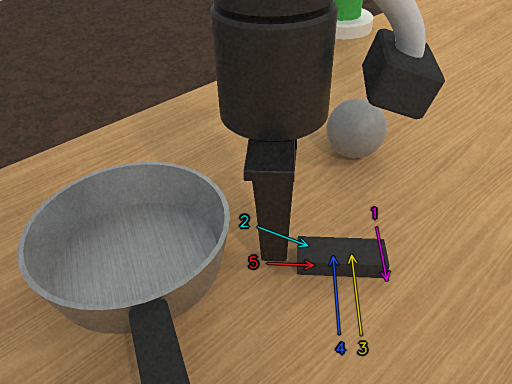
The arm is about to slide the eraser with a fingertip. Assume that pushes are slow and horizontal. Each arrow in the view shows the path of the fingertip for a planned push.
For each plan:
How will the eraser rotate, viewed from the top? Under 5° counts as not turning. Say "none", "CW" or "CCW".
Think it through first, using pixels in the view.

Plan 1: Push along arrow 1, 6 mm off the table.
Center of mass: (340, 256)
Path: (376, 227) to (386, 279)
Looking along the push, its line passes 29 mm left of the center of mass.
Pushing on the left turns it clockwise.
Answer: CW
